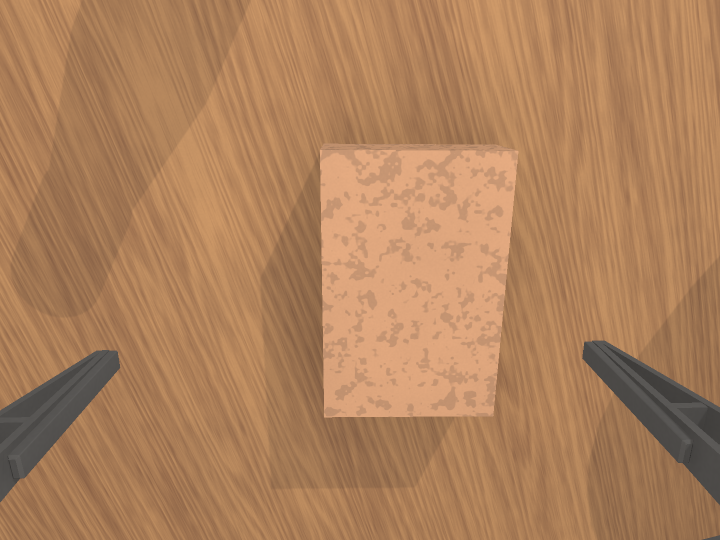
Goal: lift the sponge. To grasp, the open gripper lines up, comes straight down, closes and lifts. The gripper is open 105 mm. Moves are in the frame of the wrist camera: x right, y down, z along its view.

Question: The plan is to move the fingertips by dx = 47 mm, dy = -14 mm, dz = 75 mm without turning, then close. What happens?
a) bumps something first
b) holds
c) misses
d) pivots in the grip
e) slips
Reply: a

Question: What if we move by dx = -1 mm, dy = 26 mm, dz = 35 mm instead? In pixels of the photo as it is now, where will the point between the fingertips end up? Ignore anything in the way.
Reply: [351, 424]

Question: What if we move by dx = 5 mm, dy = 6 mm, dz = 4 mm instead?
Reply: [372, 376]

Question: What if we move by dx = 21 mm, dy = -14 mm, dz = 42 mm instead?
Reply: [424, 285]

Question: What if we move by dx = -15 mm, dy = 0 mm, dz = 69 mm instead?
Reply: [313, 323]

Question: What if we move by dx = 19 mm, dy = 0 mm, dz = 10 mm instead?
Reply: [432, 347]

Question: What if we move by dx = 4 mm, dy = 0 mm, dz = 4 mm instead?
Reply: [369, 351]

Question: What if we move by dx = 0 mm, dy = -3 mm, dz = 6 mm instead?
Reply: [353, 337]

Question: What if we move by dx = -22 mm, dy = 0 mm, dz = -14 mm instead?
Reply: [241, 365]
